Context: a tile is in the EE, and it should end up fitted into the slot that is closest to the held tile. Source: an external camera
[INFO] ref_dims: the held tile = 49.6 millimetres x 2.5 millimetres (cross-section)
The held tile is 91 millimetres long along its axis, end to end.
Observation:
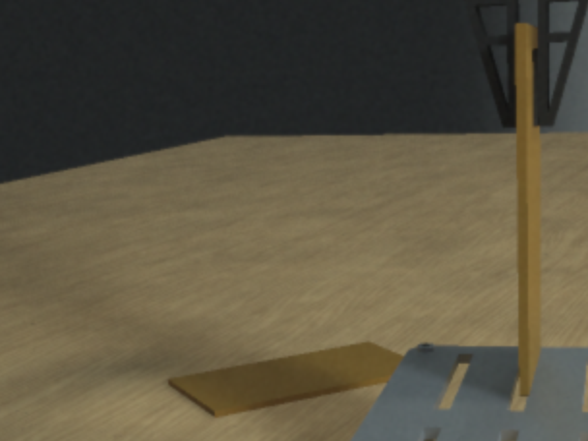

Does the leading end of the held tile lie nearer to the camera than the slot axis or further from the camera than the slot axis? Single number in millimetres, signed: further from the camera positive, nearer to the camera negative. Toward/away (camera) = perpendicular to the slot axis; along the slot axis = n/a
+5.8
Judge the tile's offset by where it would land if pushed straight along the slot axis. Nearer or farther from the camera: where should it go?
nearer
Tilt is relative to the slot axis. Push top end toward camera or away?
toward
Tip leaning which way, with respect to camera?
Toward the camera.
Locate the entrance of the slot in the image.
(523, 380)
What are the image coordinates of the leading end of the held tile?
(530, 371)
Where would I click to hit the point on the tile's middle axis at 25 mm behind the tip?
(530, 282)
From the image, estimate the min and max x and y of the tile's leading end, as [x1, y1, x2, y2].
[519, 349, 541, 396]
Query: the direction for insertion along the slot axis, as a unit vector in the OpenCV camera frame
[0.04, 0.95, 0.31]
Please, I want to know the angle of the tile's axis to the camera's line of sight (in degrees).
75°
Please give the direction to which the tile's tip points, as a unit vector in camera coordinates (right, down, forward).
[0.05, 0.96, 0.28]
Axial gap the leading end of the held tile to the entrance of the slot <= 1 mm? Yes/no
Yes
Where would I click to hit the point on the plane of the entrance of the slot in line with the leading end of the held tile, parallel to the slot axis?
(530, 374)
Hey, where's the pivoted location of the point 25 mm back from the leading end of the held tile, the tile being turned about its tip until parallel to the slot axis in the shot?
(531, 283)
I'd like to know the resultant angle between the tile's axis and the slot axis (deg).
2°
